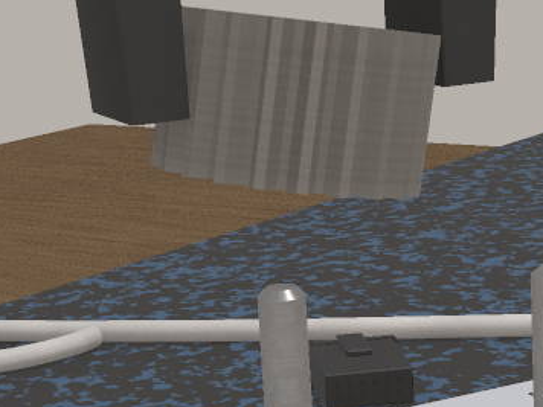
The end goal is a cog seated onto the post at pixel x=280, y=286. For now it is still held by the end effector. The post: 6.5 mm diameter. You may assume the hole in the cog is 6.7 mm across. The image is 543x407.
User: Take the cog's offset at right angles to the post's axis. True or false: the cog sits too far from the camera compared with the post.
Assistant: False

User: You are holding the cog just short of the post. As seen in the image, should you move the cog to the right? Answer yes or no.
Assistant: No

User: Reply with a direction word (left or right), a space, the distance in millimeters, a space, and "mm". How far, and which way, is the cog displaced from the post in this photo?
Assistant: right 1.4 mm

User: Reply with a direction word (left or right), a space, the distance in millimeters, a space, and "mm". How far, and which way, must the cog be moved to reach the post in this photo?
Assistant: left 1.4 mm

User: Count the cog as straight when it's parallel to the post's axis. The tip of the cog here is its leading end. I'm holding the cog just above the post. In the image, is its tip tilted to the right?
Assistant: No

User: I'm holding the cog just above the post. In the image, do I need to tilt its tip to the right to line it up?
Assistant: Yes

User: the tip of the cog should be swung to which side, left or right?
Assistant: right

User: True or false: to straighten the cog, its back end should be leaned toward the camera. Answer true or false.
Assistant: true
